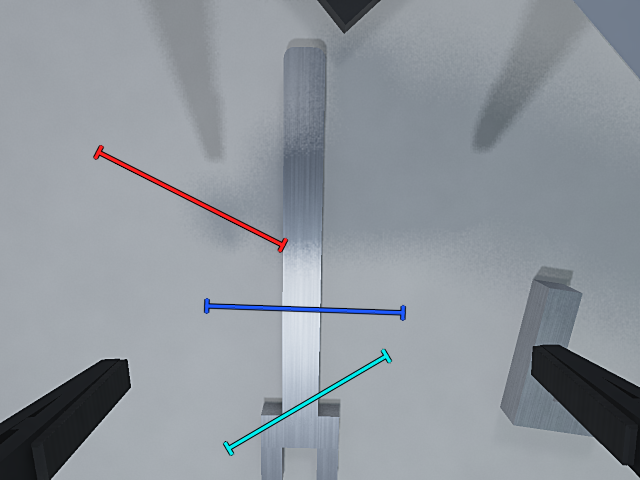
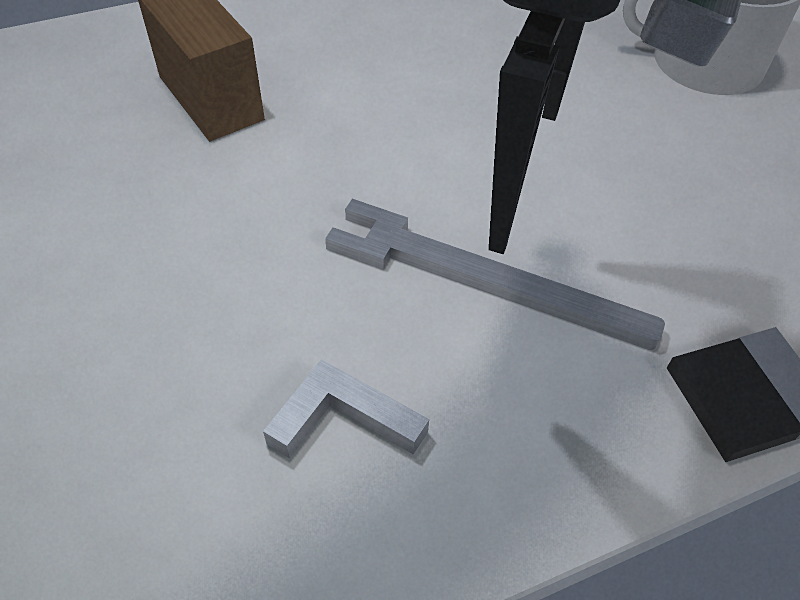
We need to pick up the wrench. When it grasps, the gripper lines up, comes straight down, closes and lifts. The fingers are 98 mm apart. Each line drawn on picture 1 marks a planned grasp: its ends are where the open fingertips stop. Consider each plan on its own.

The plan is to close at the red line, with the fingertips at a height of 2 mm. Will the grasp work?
No

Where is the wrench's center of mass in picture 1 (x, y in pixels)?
(301, 305)

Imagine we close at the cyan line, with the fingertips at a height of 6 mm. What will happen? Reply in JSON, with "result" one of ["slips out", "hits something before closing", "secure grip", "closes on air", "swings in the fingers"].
{"result": "swings in the fingers"}
